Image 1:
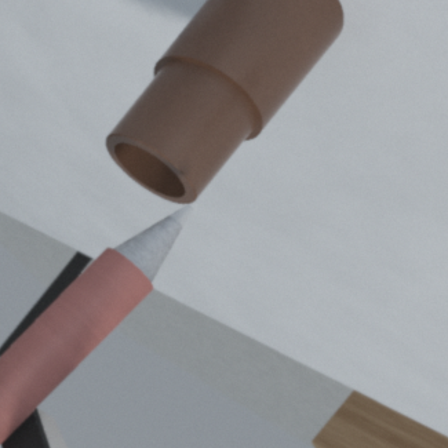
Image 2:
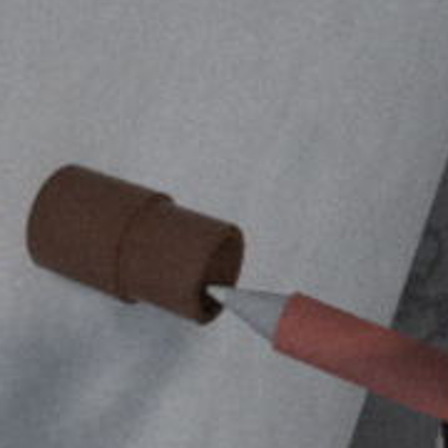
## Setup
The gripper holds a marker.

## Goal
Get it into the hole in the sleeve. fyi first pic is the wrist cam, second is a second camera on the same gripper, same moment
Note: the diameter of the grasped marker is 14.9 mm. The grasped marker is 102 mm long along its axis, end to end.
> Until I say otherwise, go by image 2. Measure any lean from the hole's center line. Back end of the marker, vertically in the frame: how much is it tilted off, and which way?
2°, down
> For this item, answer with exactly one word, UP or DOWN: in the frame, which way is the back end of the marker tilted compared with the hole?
DOWN
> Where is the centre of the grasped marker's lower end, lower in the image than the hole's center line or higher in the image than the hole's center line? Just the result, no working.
lower
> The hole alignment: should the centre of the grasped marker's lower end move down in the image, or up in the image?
up
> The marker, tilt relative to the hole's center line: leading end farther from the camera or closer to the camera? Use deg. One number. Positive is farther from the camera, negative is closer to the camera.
-5
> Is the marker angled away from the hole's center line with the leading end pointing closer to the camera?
yes
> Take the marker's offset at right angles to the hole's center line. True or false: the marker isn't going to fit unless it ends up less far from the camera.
False
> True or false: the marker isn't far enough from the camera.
True
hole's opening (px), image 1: (148, 170)
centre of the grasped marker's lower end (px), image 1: (190, 206)
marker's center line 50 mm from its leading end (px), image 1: (43, 356)
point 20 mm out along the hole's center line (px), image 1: (101, 229)
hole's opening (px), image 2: (220, 275)
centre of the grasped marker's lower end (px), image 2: (208, 288)
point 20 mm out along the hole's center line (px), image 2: (286, 300)
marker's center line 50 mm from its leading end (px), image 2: (402, 369)
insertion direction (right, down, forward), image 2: [-0.93, -0.32, 0.15]
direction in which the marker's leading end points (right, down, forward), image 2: [-0.93, -0.37, 0.07]
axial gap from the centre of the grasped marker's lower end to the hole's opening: 7 mm
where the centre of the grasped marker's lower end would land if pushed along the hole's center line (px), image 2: (185, 279)
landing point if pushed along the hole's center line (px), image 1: (208, 184)
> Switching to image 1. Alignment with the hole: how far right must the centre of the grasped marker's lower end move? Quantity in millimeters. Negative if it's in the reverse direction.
-14
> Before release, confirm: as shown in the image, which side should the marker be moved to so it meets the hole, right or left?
Left
